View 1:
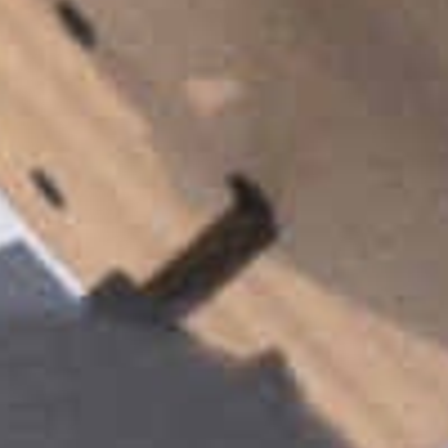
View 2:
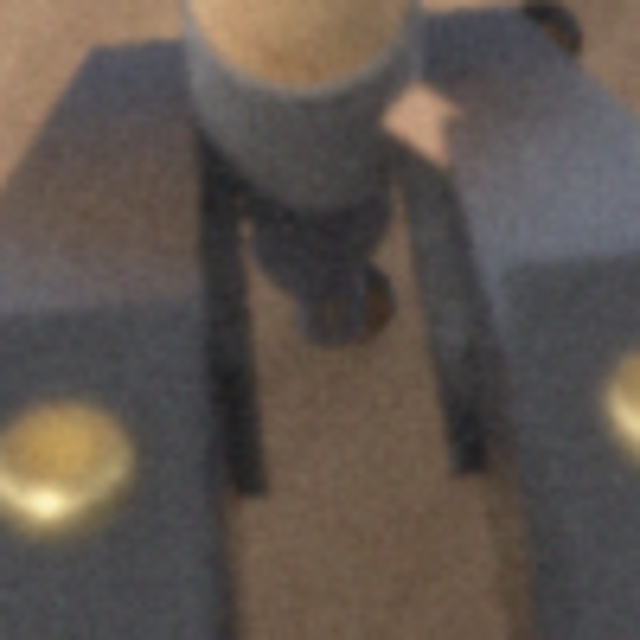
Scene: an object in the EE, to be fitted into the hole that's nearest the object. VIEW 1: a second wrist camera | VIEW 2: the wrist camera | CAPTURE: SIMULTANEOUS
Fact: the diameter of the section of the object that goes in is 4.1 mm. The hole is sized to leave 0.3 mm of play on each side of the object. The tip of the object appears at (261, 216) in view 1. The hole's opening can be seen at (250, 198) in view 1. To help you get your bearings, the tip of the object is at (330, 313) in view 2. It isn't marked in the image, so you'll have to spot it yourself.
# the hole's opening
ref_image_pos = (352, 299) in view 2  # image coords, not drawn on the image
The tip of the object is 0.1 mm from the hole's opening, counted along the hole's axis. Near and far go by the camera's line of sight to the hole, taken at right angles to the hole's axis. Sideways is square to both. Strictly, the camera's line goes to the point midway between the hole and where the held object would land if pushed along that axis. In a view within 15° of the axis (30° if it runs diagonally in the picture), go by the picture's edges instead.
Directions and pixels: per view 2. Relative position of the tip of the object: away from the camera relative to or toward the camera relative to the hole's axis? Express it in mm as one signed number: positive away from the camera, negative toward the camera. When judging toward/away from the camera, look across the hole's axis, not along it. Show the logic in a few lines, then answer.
View 2: tip at (330, 313), hole at (352, 299)
View 1: tip at (261, 216), hole at (250, 198)
Let g be the gap along the axis, d the offset away from view 2's camera, and s the offset to the right in view 2
s ≈ -1.3 mm
In view 2 it looks -0.7 mm out along the axis: 0.35 g + 0.94 d + 0.01 s = -0.7
In view 1 it looks 0.2 mm out along the axis: 0.91 g + 0.32 d - 0.25 s = 0.2
Solving: g = 0.1 mm, d = -0.8 mm
Answer: -0.8
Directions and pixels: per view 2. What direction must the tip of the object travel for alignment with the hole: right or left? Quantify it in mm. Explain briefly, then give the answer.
Tip at (330, 313), hole at (352, 299)
Gap along the axis ≈ 0.1 mm
Pushed straight in, it lands at (330, 314)
Its miss has a component of 23.7 px left
Scale that way ≈ 17.94 px/mm
Offset = 23.7 / 17.94 = 1.3 mm
Answer: 1.3 mm right
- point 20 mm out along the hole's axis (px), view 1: (57, 365)
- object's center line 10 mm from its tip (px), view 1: (168, 298)
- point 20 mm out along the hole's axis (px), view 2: (340, 146)
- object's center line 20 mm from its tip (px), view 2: (315, 161)
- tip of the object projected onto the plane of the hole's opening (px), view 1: (262, 215)
